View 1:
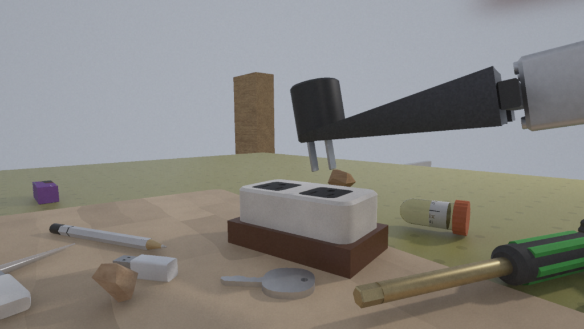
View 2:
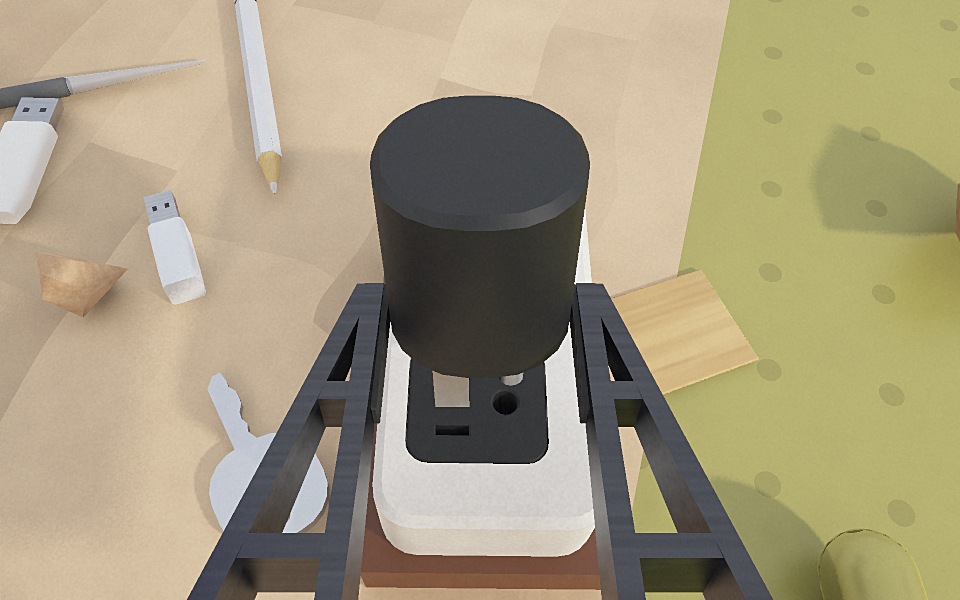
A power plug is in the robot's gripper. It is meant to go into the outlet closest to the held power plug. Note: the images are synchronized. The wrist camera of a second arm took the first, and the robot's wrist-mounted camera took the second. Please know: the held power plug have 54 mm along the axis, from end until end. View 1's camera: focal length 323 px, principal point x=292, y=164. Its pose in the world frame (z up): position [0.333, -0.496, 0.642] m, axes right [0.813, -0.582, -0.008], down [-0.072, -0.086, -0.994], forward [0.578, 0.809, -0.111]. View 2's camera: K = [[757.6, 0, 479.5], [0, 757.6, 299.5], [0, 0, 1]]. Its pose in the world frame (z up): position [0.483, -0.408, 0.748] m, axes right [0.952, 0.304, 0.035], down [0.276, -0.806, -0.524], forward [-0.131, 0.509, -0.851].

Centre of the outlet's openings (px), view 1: x=326, y=192
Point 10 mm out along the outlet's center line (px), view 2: x=479, y=380
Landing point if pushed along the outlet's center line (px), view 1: x=328, y=192
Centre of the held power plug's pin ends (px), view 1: x=328, y=169
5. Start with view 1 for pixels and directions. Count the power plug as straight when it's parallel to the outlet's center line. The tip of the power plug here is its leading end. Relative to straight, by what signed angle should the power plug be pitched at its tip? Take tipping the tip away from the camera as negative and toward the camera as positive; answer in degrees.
-3°
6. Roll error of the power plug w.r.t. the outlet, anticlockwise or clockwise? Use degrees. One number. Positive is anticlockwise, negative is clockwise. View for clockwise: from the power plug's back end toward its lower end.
0
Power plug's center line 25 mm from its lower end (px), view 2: x=479, y=289
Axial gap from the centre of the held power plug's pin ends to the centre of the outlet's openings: 14.9 mm
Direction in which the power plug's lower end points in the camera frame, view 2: [0.00, 0.66, 0.75]
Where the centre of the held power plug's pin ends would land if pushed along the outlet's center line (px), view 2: x=477, y=408
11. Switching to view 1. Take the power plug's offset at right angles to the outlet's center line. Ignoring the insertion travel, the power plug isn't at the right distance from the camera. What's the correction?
Move it farther from the camera.
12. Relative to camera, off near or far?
Near
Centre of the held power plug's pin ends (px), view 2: x=479, y=376
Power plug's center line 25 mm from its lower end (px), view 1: x=321, y=129
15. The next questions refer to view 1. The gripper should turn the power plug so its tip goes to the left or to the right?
So the tip goes to the left.
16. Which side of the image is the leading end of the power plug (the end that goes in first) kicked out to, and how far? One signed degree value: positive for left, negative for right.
-9°
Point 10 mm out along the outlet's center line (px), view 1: x=326, y=176
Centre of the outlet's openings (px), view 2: x=477, y=401
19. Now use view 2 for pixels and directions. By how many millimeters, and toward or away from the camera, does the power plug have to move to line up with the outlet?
1.5 mm away from the camera.
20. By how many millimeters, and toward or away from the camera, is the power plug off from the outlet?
1.5 mm toward the camera.
